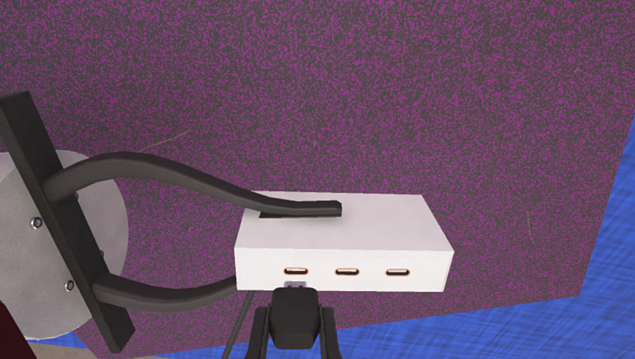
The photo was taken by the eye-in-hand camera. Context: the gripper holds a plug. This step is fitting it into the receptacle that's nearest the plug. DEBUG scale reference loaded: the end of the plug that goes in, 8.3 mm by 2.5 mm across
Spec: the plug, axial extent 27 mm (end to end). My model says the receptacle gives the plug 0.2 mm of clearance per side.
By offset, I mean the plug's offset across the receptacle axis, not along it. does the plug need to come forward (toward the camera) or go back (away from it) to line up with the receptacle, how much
back, 4 mm
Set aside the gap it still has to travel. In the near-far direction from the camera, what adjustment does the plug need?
Move it farther from the camera.
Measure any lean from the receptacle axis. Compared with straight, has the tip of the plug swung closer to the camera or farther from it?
farther
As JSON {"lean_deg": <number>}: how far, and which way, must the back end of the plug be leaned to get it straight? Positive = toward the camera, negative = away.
{"lean_deg": -11}
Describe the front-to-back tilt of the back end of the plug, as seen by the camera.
Leaning toward the camera
